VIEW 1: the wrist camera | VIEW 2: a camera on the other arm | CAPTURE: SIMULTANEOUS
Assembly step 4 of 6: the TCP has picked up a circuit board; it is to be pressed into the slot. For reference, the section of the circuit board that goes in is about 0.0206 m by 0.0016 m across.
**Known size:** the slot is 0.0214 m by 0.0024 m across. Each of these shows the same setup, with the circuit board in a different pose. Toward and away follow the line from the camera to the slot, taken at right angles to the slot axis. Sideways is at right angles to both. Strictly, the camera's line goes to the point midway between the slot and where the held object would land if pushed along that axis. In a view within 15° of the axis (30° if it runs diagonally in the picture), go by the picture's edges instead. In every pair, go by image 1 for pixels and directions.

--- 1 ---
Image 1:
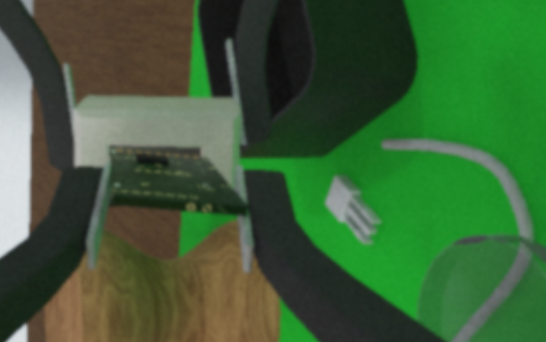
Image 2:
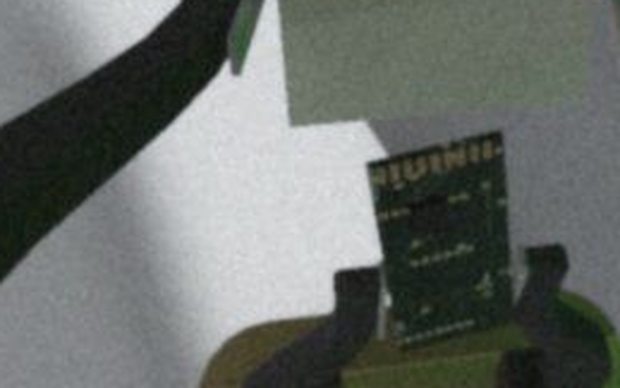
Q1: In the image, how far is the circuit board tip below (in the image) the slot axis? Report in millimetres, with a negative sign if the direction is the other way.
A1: -1.9
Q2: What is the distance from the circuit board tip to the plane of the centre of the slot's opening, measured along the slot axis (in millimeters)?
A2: 14.3

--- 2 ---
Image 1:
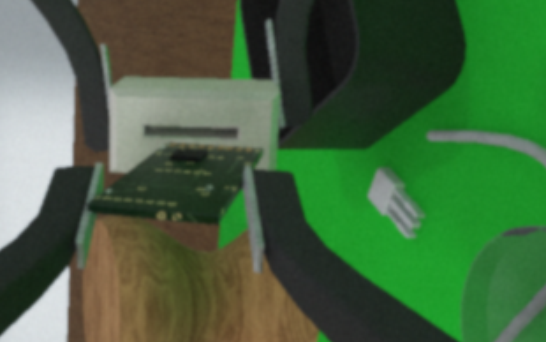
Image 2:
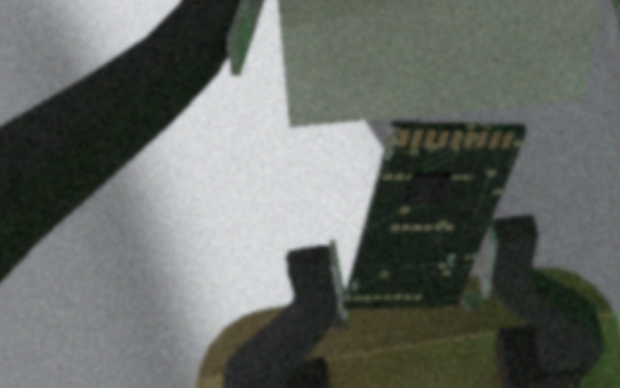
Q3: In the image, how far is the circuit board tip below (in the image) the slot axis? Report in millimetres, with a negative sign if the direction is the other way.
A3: +1.0
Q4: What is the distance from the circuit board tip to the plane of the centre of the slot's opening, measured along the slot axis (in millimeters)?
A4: 13.2

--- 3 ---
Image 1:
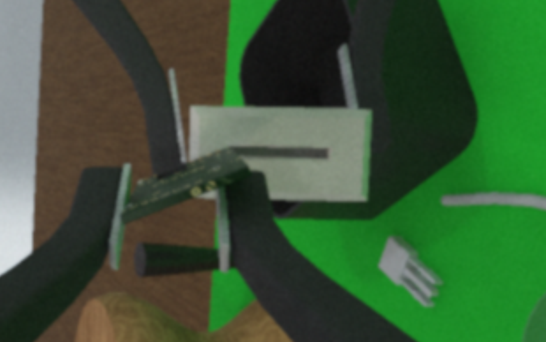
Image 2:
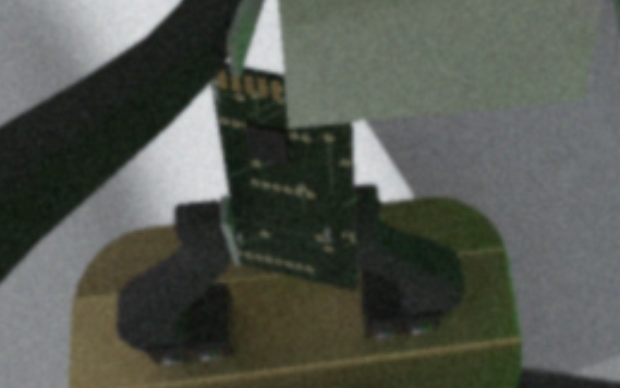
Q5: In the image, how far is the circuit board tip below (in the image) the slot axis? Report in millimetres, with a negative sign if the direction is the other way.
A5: +3.0
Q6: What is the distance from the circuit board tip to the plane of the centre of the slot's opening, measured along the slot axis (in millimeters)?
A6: 1.9

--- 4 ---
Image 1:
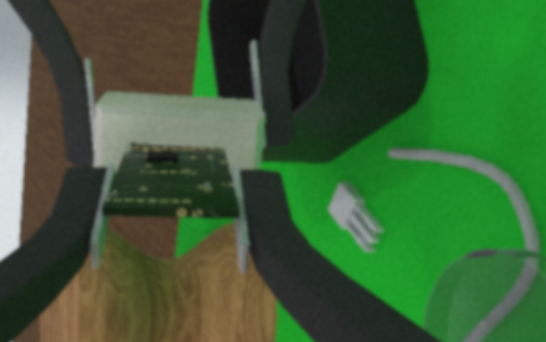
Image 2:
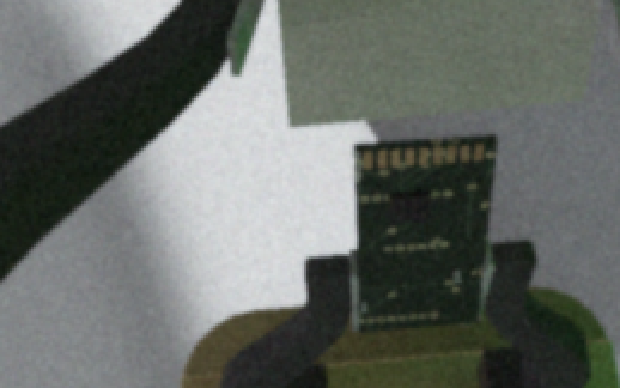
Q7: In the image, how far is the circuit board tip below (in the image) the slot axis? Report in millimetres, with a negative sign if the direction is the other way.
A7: -2.6
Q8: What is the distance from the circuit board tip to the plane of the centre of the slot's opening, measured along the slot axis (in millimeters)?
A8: 11.9

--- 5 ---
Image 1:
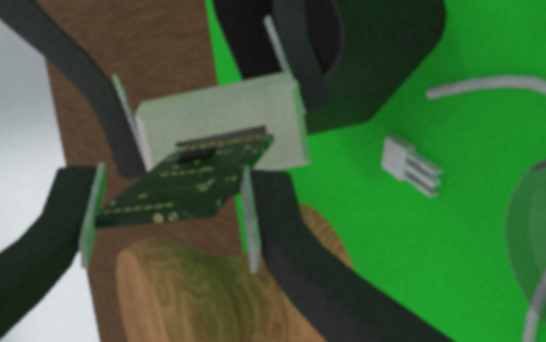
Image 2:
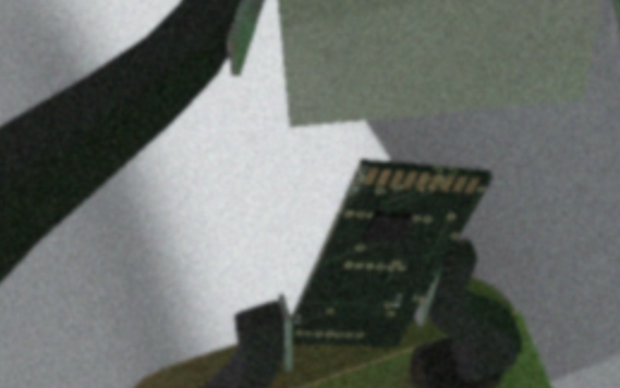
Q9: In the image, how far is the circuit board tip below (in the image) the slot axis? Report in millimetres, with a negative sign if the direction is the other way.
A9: -2.2
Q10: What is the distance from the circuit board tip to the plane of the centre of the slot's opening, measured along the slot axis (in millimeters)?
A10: 18.3

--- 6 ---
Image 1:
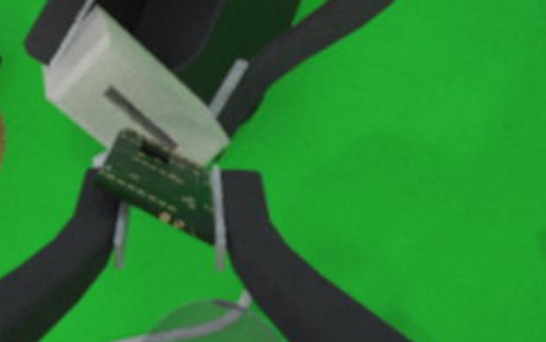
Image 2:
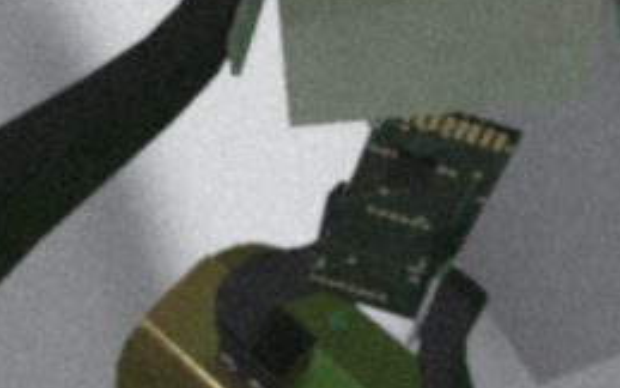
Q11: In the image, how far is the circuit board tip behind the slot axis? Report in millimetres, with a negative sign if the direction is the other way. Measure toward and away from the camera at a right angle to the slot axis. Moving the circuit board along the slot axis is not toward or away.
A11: +4.2
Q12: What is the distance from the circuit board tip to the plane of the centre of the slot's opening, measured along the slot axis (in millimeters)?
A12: 9.2
